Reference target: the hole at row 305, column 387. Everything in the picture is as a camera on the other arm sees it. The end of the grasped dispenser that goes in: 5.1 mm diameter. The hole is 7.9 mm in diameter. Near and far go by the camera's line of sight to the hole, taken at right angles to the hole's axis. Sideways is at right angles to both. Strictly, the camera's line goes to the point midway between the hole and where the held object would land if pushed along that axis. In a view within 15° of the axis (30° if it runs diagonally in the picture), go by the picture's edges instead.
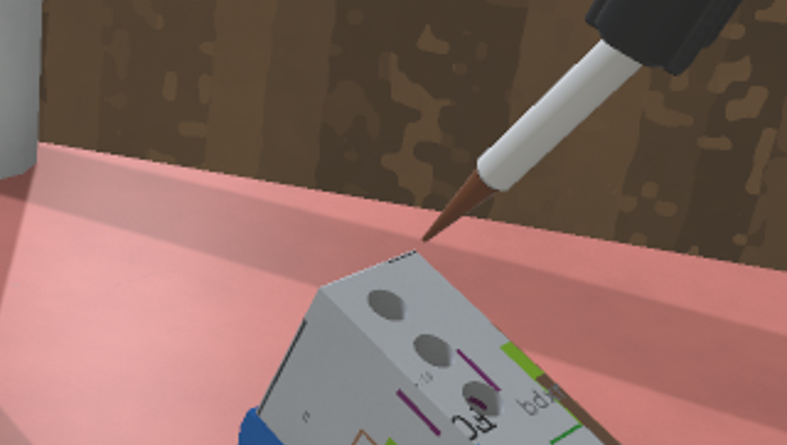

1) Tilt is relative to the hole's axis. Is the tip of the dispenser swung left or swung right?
It's swung left.

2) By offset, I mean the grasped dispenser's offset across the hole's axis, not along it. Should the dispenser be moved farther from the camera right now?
Yes
